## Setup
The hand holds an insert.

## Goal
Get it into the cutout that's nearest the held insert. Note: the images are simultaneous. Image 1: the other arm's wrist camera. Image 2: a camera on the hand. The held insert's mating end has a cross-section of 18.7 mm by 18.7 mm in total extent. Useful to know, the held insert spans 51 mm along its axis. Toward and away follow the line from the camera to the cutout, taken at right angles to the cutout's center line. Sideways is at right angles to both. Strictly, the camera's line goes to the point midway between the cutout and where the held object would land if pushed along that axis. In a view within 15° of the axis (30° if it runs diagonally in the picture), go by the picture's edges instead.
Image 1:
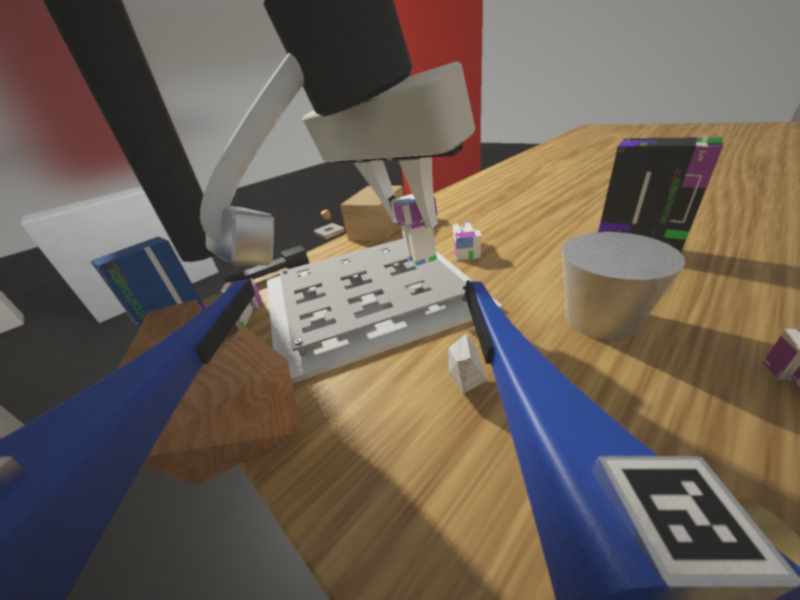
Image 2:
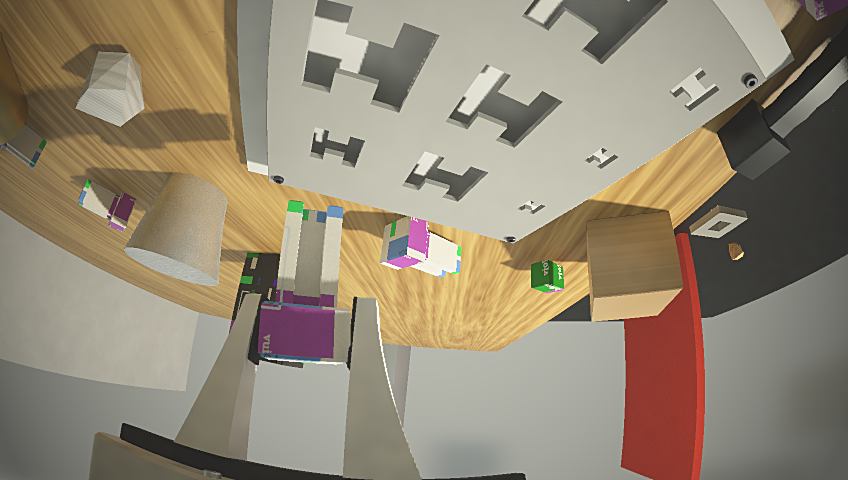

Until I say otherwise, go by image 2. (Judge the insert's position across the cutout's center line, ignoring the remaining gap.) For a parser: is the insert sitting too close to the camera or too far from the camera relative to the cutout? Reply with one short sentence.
It is too far from the camera.
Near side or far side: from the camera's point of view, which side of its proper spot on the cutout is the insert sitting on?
Far side
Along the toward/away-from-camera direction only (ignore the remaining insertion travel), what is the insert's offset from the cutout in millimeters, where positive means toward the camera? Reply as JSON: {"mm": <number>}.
{"mm": -6}
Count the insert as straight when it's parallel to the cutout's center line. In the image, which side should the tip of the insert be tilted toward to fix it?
Right
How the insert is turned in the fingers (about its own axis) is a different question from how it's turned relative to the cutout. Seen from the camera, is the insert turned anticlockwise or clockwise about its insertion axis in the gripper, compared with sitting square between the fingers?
Clockwise
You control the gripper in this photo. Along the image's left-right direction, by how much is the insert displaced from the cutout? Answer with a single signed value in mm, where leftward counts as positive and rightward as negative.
+1 mm
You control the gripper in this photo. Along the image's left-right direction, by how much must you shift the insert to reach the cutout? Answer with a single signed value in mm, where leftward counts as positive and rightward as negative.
-1 mm
